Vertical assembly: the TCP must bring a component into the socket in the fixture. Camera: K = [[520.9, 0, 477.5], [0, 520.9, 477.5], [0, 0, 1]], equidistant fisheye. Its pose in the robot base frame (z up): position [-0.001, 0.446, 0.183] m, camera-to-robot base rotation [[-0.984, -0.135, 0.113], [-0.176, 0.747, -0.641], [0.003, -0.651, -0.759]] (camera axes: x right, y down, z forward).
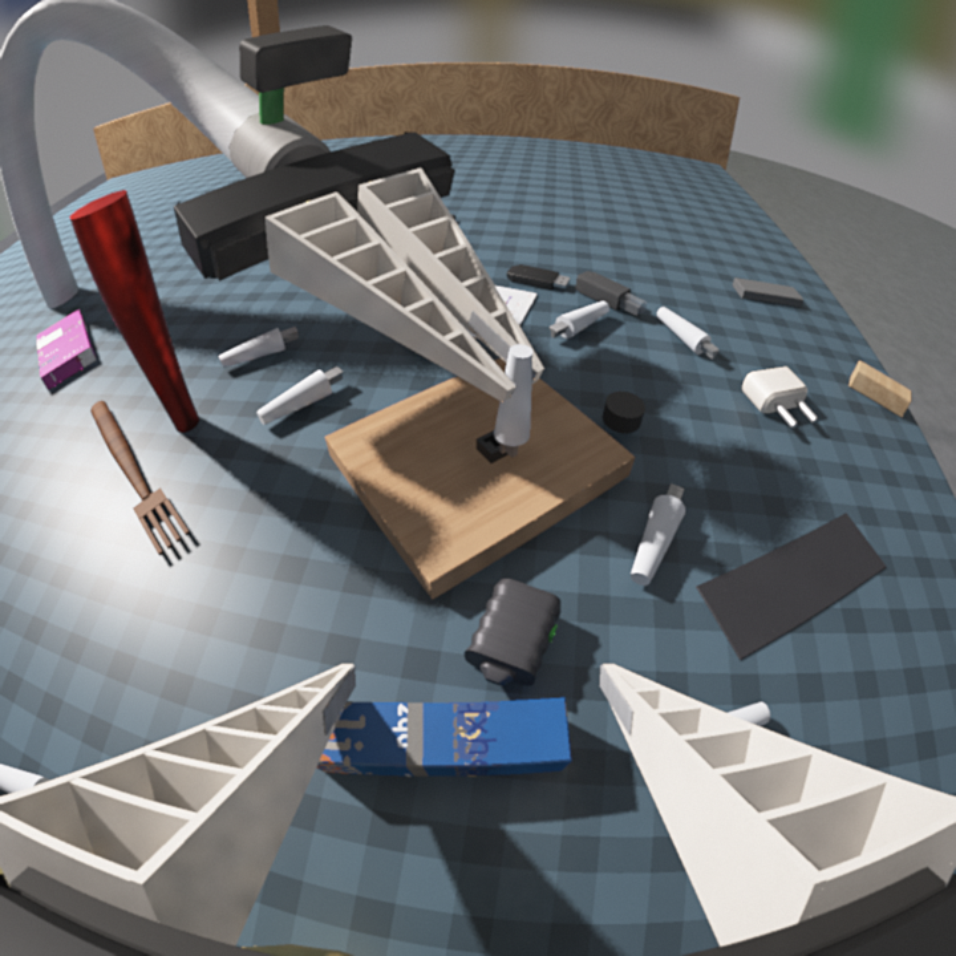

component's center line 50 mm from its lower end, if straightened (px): (516, 357)
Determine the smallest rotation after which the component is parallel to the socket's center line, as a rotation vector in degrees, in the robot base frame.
[-1, 2, 0]
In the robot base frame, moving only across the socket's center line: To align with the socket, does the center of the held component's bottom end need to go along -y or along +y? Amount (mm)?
-y, 6.8 mm
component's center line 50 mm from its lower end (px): (520, 356)
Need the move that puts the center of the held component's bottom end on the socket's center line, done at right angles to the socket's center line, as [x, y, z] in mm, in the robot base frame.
[8.0, -6.8, 0.0]
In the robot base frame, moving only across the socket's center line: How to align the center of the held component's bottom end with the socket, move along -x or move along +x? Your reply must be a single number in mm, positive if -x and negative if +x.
-8.0
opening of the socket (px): (494, 440)
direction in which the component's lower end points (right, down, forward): [-0.04, 0.67, 0.75]
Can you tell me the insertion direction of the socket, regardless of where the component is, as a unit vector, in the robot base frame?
[0.00, 0.00, -1.00]
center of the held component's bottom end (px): (509, 452)
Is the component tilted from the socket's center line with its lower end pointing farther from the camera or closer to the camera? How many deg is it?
closer, 1°
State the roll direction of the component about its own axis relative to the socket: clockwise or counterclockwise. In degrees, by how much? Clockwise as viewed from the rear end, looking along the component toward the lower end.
Unclear from this view: somewhere between 11° clockwise and 19° counterclockwise. A closer look or another angle would help.
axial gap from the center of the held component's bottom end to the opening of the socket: 1.3 mm
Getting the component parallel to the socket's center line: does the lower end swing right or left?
right
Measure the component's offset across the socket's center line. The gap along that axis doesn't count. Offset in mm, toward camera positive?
7.6 mm
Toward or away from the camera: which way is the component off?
Toward the camera
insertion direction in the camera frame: [0.00, 0.65, 0.76]
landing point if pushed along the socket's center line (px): (509, 454)
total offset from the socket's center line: 10.5 mm
